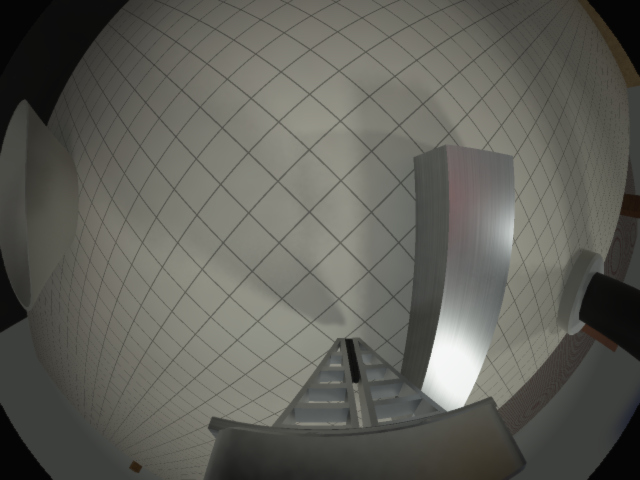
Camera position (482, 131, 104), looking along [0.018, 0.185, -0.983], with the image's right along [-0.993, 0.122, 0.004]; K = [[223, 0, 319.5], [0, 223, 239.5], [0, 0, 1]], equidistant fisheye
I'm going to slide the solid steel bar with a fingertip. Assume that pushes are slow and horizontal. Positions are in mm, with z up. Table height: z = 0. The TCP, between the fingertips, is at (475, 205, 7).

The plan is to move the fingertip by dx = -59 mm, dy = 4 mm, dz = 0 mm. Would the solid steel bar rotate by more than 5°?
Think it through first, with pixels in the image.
The push goes from (348, 340) to (447, 325).
In the image, it goes mostly right.
The center of mass is at (449, 334). Projected to the push's height, it's at (442, 326).
The push's line passes through the center of mass.
Pushing right, through the center of mass, slides it with almost no turn.
Answer: No

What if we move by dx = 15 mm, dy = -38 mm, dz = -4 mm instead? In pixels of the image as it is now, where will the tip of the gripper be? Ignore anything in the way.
(309, 275)

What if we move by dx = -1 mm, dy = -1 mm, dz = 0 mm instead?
(350, 338)
